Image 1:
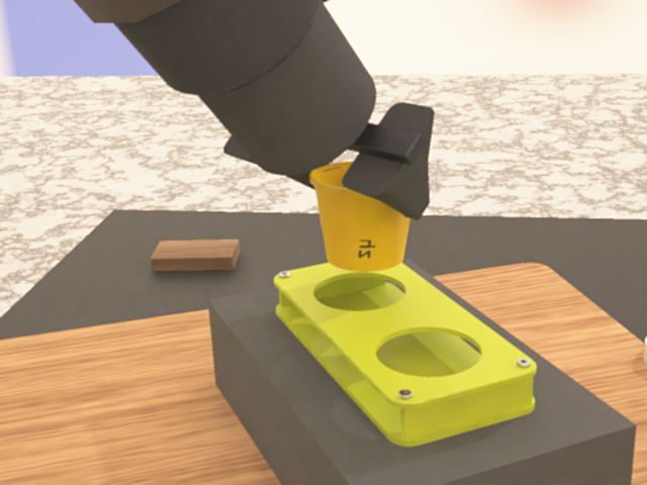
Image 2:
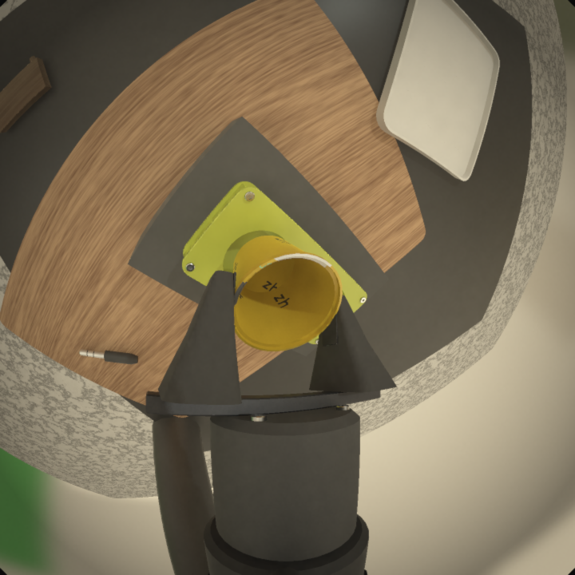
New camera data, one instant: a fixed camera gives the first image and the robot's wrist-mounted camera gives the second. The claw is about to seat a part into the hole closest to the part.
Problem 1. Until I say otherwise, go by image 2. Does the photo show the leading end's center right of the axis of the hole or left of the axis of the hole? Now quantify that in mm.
right, 2.8 mm
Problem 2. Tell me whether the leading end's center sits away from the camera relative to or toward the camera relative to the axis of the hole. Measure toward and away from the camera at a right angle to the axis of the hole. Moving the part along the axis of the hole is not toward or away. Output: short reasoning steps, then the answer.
Image 2: leading end at (265, 265), hole at (258, 263)
Image 1: leading end at (365, 258), hole at (359, 290)
Let g be the gap along the axis, d the offset away from image 2's camera, and s the offset to the right in image 2
s ≈ 2.8 mm
In image 2 it looks 2.5 mm out along the axis: 0.53 g + 0.85 d - 0.02 s = 2.5
In image 1 it looks 14.1 mm out along the axis: 0.91 g - 0.42 d = 14.1
Solving: g = 13.1 mm, d = -5.2 mm
So: toward
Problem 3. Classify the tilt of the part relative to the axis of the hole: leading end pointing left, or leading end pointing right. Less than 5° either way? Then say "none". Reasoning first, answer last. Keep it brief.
Leading end at (265, 265)
30 mm back along its center line: (283, 298)
If it were straight, that would be at (283, 300)
The difference has a component of 1.7 px right
At about 2.43 px/mm, that's 1.7 / 2.43 = 0.7 mm
Its back end leans asin(0.7 / 30) = 1° that way, so its leading end points left
So: none
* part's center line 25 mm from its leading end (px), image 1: (364, 202)
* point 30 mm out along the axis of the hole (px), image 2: (272, 294)
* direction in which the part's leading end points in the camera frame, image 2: [-0.33, -0.51, 0.79]
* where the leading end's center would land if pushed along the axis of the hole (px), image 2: (259, 254)
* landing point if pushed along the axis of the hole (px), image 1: (365, 285)
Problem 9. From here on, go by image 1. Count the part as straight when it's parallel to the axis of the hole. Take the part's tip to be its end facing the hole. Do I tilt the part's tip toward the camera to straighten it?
No.
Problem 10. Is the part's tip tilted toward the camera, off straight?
Yes.
